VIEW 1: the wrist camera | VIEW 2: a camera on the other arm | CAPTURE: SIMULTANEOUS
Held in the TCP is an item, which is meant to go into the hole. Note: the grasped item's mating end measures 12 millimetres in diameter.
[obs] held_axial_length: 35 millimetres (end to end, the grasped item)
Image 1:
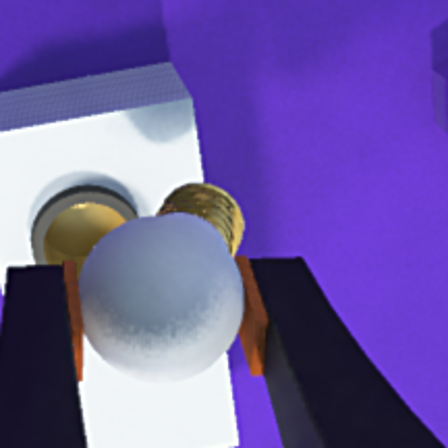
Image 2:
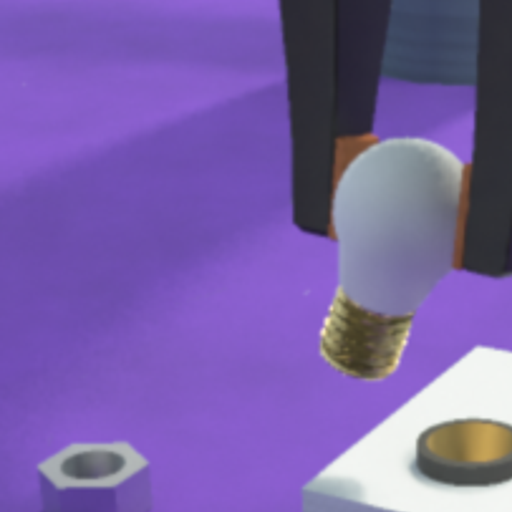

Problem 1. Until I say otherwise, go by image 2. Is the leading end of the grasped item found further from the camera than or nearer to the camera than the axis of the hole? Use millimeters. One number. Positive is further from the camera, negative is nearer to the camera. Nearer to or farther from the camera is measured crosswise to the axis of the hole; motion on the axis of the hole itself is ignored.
2

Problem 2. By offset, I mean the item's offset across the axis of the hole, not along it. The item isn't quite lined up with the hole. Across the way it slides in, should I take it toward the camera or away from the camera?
toward

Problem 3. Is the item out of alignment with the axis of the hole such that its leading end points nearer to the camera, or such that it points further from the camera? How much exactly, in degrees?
Further, 12°

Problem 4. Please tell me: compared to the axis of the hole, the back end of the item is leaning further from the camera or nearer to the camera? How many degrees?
Nearer, 12°
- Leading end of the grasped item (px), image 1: (202, 220)
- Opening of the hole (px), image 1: (88, 245)
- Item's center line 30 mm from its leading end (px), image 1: (149, 317)
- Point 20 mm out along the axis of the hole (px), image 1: (101, 301)
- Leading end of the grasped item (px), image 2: (356, 357)
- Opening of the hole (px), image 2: (472, 441)
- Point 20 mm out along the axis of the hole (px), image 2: (471, 315)
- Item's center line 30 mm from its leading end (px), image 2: (418, 181)
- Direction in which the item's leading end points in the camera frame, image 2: [-0.30, 0.73, 0.62]
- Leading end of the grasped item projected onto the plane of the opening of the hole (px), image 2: (360, 438)
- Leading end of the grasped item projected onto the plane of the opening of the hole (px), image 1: (187, 188)
